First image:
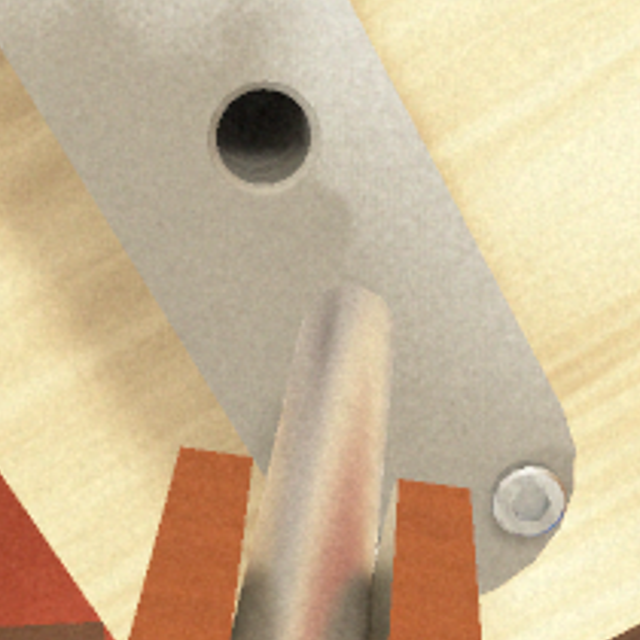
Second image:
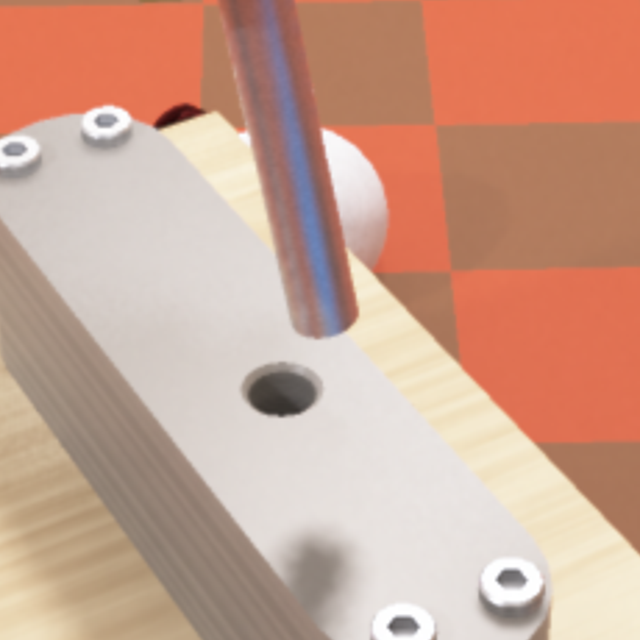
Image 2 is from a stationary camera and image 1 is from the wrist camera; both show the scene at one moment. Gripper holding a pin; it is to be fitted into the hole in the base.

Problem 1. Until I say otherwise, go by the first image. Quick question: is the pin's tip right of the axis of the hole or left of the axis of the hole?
Right
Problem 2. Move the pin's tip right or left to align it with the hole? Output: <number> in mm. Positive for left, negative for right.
0.9
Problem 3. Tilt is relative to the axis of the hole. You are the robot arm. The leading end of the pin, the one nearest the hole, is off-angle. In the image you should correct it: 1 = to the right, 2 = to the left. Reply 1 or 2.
2
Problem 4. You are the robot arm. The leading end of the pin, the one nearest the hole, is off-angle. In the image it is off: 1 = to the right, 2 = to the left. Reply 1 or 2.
1
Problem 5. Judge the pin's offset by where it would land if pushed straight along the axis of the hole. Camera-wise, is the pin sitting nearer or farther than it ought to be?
farther
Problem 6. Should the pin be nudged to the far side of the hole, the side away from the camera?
No
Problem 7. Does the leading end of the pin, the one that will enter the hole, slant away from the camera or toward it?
away
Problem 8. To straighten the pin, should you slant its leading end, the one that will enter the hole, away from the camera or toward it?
toward
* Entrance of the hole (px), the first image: [264, 139]
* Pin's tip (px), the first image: [348, 331]
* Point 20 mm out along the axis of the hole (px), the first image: [294, 224]
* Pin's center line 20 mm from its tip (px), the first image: [331, 442]
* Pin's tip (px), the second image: [325, 316]
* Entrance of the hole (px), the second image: [282, 389]
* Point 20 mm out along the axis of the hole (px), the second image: [278, 211]
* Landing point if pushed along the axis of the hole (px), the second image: [325, 449]
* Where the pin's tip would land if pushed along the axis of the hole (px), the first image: [322, 260]
